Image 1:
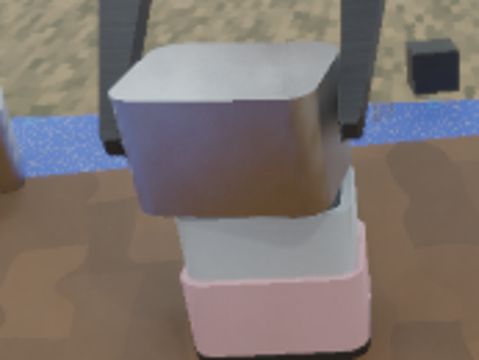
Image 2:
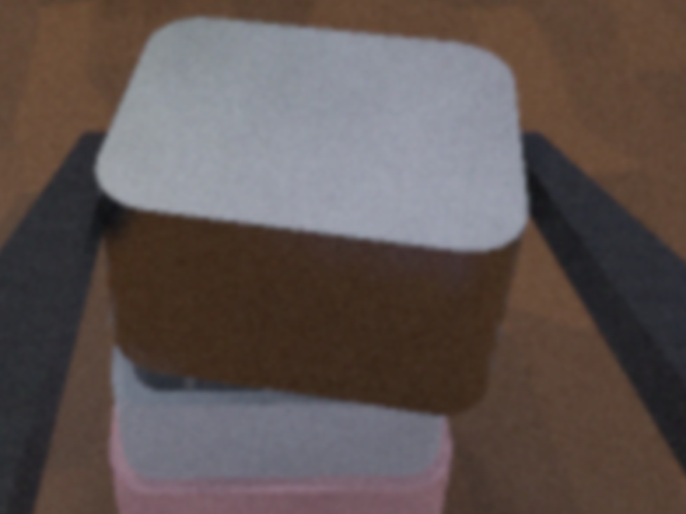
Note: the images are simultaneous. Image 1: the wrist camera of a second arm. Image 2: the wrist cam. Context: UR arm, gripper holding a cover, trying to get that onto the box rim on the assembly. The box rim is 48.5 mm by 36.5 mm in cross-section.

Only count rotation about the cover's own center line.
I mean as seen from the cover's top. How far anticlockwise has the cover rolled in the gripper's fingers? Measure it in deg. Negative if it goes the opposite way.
-10.1

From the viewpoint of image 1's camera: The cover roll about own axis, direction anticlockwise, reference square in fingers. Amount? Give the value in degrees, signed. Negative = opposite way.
-10.1

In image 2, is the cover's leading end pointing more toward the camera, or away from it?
Away

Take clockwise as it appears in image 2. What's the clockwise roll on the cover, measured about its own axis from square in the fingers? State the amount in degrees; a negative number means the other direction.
+10.1

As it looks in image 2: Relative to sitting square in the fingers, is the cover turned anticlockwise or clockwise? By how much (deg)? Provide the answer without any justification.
10.1° clockwise
